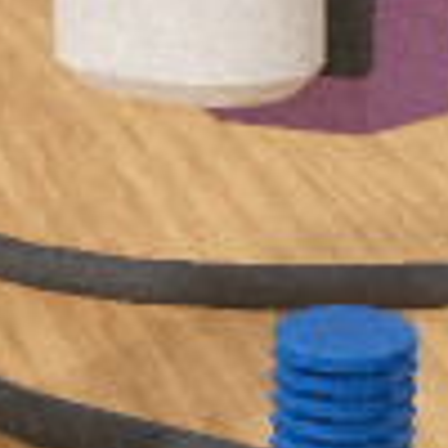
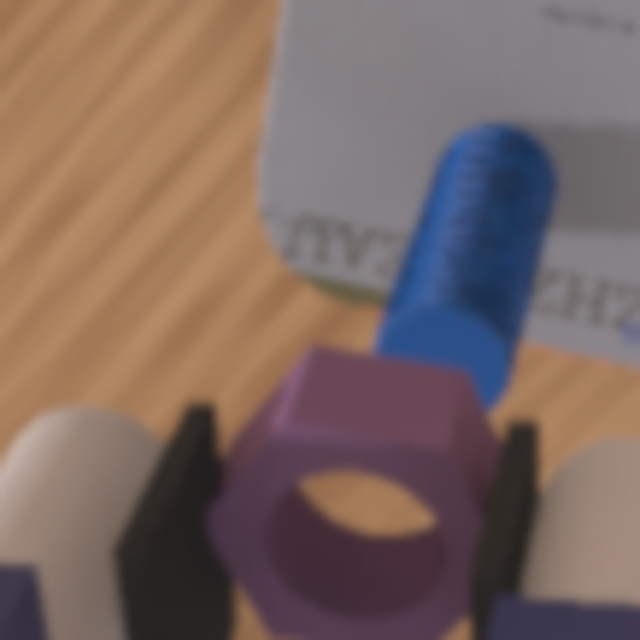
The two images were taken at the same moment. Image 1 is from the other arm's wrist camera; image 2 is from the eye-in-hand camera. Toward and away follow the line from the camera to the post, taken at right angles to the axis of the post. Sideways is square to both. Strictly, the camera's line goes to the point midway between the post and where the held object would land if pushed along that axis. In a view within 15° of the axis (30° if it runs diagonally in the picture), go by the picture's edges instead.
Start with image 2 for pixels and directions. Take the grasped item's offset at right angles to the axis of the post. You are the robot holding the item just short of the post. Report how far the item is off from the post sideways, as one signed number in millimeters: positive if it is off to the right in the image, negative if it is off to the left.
-2 mm

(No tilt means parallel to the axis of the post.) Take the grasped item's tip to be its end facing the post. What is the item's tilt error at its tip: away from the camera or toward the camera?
The tip is off by 2° toward the camera.

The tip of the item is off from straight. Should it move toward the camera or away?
away

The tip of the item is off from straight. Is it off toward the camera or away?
toward

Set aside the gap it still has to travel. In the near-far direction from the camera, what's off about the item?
It's too near the camera.

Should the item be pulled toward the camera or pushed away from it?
pushed

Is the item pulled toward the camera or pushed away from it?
pulled
